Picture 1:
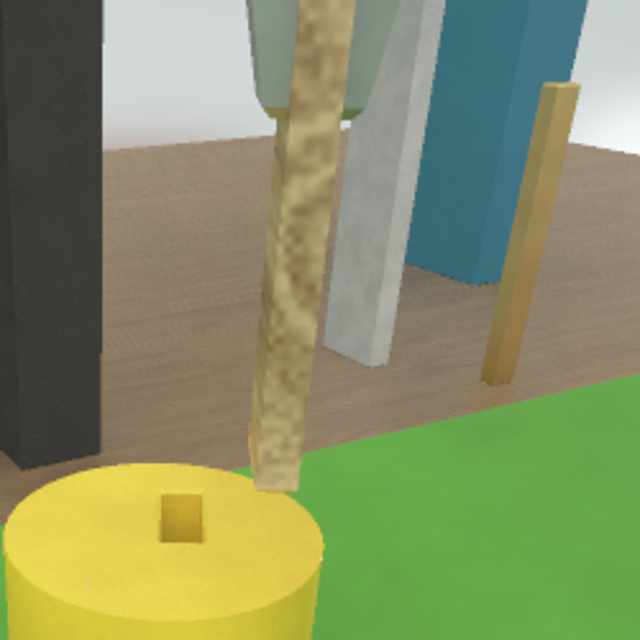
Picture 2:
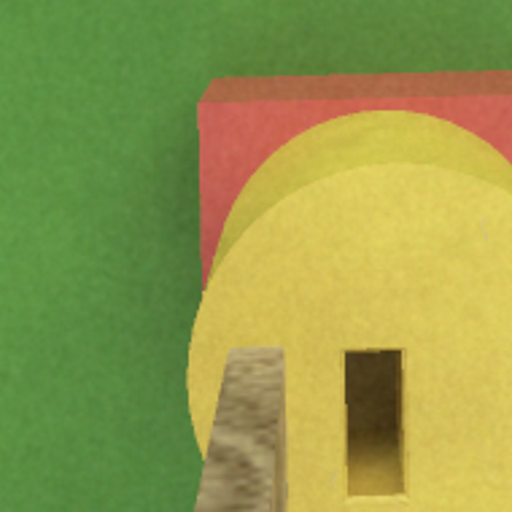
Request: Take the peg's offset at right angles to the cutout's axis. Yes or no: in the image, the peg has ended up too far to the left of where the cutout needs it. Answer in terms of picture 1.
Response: No

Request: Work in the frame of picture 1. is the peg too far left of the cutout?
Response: no

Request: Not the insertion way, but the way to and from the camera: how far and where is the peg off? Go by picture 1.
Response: 5.8 mm too close to the camera

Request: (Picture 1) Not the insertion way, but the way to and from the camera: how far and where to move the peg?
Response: 5.8 mm farther from the camera

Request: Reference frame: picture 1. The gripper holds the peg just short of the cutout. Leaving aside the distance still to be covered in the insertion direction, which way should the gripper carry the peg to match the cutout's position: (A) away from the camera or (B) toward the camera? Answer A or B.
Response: A
